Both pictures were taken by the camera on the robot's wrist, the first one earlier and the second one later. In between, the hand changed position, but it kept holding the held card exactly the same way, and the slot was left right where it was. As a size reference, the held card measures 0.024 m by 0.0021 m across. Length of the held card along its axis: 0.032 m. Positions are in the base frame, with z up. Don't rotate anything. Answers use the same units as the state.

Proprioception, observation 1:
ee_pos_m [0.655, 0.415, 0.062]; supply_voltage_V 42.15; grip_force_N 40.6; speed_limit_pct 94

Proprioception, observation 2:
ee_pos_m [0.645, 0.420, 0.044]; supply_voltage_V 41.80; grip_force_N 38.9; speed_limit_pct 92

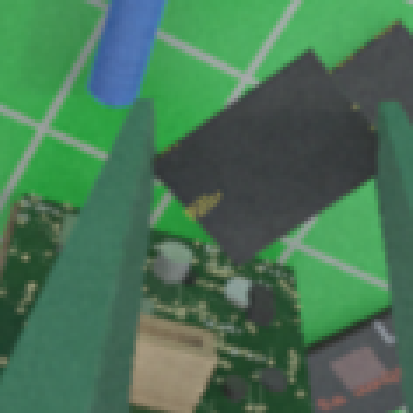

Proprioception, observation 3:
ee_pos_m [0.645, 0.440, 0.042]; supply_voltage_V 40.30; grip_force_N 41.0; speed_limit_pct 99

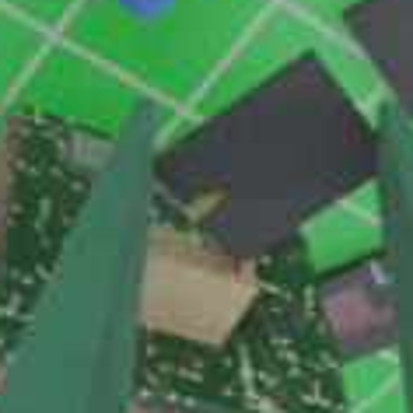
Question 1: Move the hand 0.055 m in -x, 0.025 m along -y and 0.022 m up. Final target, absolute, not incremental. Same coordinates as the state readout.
[0.590, 0.415, 0.064]
